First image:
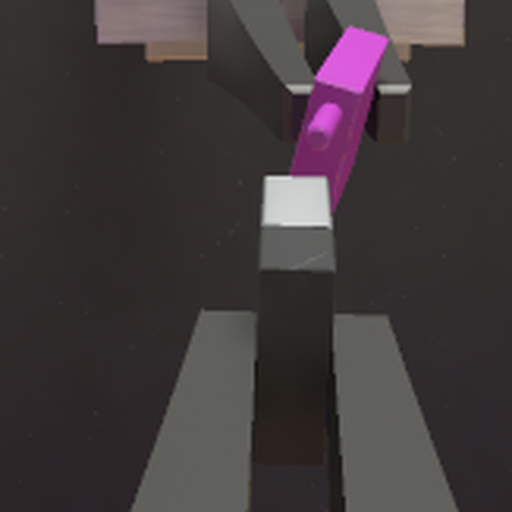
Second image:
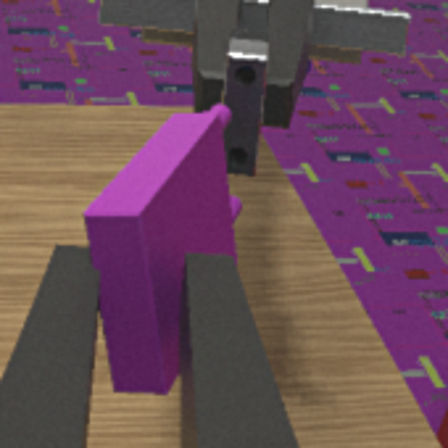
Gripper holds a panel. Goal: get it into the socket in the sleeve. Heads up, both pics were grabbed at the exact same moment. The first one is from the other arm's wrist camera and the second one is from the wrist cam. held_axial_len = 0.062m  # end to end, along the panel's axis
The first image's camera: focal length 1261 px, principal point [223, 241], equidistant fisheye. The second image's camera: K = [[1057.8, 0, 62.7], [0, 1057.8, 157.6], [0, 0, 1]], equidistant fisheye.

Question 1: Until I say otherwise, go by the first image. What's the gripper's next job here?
Swing the panel's rear end 10.0° to the left and 4.0° toward the viewer, pivoting on its tip. Turn it 12.0° clockwise, as seen from its rear end. Move the panel 0.17 cm to the left and 0.08 cm toward the viewer. Then slide it straight in.

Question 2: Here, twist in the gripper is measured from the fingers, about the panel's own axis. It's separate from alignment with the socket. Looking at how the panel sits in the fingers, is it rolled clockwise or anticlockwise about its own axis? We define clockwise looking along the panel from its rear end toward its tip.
Anticlockwise
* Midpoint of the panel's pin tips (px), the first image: [302, 191]
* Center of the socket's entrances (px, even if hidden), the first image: [292, 266]
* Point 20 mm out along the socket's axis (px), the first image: [292, 210]
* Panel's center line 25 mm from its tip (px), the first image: [325, 148]
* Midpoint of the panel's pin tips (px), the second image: [226, 160]
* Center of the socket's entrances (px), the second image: [241, 116]
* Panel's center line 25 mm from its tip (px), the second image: [193, 208]
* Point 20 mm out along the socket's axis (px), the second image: [238, 143]
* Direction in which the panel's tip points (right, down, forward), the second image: [0.37, -0.34, 0.87]
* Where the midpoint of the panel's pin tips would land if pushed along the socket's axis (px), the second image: [233, 119]
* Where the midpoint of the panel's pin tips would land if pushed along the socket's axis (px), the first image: [304, 271]

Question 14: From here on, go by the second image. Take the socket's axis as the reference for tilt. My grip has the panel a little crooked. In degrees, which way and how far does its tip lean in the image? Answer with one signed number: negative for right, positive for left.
-10.0°

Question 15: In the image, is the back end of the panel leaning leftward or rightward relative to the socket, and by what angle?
Leftward, 10.0°
